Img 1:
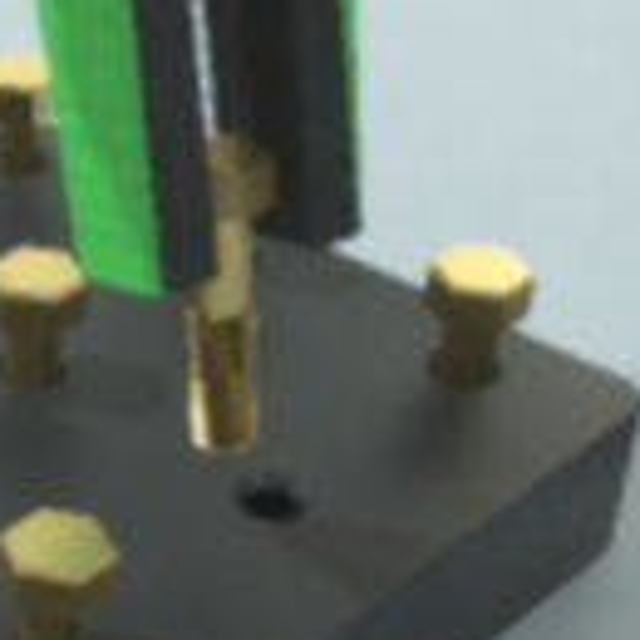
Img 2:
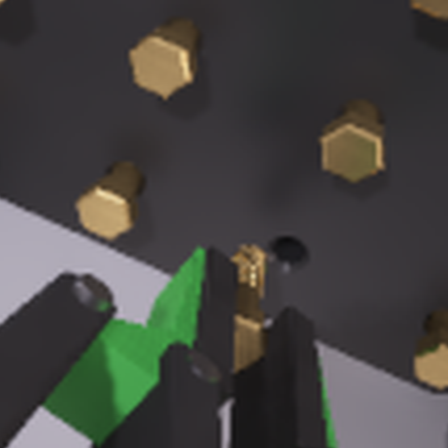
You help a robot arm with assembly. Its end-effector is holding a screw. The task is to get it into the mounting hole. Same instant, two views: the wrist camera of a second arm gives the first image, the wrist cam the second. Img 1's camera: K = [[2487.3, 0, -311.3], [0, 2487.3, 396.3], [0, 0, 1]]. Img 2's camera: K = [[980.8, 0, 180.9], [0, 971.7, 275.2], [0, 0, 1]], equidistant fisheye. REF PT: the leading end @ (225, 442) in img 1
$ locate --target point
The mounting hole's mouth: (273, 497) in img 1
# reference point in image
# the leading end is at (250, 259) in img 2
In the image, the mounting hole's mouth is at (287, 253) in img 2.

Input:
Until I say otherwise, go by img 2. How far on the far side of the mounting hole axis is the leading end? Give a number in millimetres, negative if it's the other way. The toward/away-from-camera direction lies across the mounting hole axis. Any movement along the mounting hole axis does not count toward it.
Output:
-3
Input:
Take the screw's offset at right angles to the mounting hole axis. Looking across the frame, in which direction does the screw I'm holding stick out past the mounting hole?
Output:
To the left.
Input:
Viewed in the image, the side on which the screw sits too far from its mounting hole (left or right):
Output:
Left
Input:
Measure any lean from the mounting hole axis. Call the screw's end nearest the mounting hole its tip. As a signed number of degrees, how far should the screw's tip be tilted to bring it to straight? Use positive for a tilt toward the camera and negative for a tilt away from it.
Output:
+11°
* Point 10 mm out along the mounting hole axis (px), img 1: (284, 414)
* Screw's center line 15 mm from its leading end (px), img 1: (220, 297)
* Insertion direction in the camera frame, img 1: [0.03, 0.82, 0.57]
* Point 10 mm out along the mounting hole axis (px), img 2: (277, 285)
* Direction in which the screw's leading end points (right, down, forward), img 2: [0.15, -0.45, 0.88]
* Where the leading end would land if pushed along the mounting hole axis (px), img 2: (260, 232)
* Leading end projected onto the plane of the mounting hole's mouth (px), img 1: (217, 516)
